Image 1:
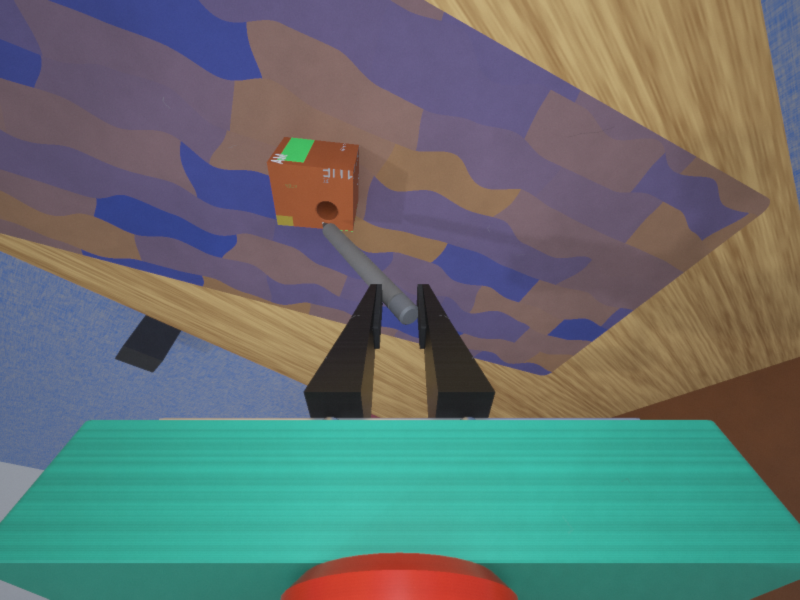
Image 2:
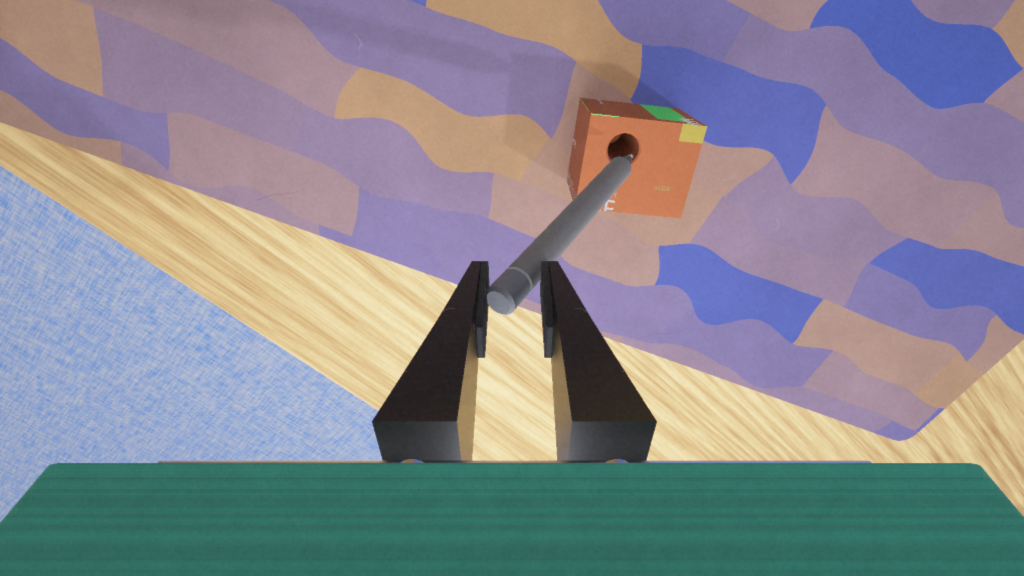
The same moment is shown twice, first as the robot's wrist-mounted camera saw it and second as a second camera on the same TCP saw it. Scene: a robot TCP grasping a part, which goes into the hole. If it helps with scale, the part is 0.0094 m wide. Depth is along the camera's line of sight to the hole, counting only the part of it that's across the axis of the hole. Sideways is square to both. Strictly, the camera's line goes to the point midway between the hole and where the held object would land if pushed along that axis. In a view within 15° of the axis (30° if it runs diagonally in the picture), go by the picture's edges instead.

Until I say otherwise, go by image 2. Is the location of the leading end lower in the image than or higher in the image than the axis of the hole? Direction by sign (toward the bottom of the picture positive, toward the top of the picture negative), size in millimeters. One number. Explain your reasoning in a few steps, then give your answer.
Leading end at [631, 155], hole at [623, 149]
Gap along the axis ≈ 12.8 mm
Pushed straight in, it lands at [625, 147]
Its miss has a component of 1.6 px toward the top of the picture
Scale that way ≈ 2.27 px/mm
Offset = 1.6 / 2.27 = 0.7 mm
=> -0.7

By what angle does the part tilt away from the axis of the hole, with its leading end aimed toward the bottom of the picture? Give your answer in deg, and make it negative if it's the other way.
-8
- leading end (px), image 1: [322, 222]
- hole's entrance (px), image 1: [327, 211]
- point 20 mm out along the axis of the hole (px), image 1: [322, 228]
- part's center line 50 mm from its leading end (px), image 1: [353, 255]
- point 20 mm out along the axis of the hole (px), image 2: [632, 161]
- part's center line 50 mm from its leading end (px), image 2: [585, 206]
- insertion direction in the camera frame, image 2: [0.00, -0.49, 0.87]
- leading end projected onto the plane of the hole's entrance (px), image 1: [325, 212]

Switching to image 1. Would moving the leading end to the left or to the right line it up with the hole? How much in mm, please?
right, 0.5 mm
